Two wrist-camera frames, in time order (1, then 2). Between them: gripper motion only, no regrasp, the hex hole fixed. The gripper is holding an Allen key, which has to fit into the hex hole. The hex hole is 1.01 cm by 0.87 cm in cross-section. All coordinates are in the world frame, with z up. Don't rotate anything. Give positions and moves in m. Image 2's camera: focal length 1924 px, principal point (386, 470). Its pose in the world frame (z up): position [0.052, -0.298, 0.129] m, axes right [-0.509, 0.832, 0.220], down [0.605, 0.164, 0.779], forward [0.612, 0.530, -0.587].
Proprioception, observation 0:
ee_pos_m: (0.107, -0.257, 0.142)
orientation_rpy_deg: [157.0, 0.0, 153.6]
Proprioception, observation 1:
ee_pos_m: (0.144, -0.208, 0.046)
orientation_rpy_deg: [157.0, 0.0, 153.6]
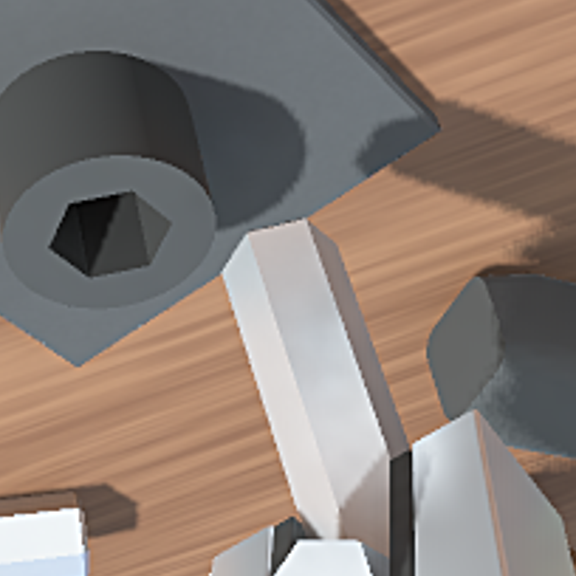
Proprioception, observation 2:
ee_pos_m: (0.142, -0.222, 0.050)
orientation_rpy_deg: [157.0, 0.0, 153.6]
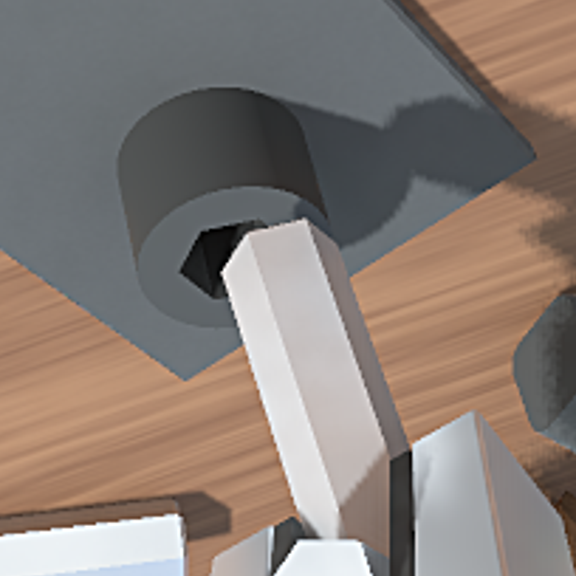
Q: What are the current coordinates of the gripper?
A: (0.142, -0.222, 0.050)

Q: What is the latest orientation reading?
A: [157.0, 0.0, 153.6]

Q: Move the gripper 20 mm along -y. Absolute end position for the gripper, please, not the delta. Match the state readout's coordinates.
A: (0.142, -0.242, 0.050)

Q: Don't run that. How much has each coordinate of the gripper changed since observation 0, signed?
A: (0.035, 0.035, -0.092)
